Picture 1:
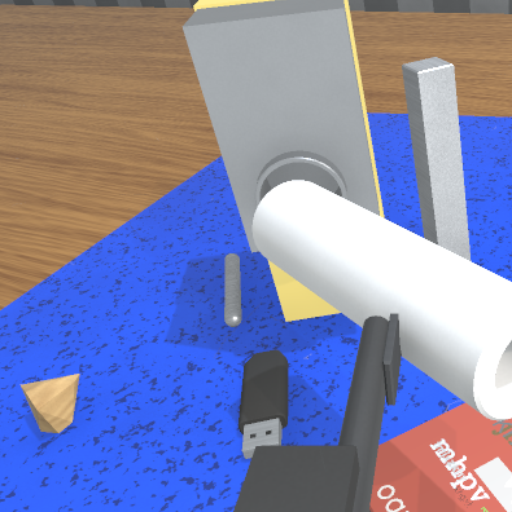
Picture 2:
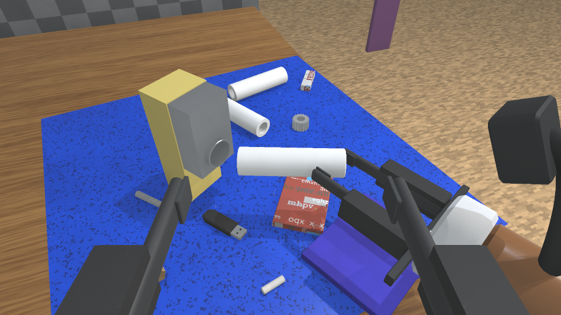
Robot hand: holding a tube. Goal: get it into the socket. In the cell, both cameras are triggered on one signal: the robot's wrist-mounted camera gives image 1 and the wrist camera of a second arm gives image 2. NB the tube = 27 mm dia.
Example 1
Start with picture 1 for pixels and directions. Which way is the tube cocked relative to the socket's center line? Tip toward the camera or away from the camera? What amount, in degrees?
12° away
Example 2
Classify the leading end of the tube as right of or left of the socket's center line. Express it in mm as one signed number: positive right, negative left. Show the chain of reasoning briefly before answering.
Tip at [294, 223], socket at [301, 199]
Gap along the axis ≈ 25.4 mm
Pushed straight in, it lands at [298, 187]
Its miss has a component of 4.5 px left
Scale that way ≈ 3.08 px/mm
Offset = 4.5 / 3.08 = 1.5 mm
=> -1.5
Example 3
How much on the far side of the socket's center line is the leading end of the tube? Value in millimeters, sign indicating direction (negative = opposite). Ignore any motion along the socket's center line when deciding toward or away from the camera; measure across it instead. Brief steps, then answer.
Picture 1: tip at [294, 223], socket at [301, 199]
Picture 2: tip at [239, 161], socket at [220, 153]
Let g be the gap along the axis, d the offset away from picture 1's camera, and s the offset to the right in picture 1
s ≈ -1.4 mm
In picture 1 it looks 7.4 mm out along the axis: 0.44 g + 0.9 d + 0.01 s = 7.4
In picture 2 it looks 19.1 mm out along the axis: 0.83 g + 0.33 d + 0.45 s = 19.1
Solving: g = 25.4 mm, d = -4.2 mm
=> -4.2
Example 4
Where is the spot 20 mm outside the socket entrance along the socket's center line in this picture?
[299, 227]
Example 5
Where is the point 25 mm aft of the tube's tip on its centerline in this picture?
[338, 249]
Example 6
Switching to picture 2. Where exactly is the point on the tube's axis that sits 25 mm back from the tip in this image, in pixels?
[266, 161]
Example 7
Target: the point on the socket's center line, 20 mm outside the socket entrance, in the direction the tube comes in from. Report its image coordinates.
[235, 162]
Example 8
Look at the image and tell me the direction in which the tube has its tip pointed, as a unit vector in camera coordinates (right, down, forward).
[-1.00, -0.02, 0.06]
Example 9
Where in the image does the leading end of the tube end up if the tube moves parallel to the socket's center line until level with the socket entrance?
[219, 150]
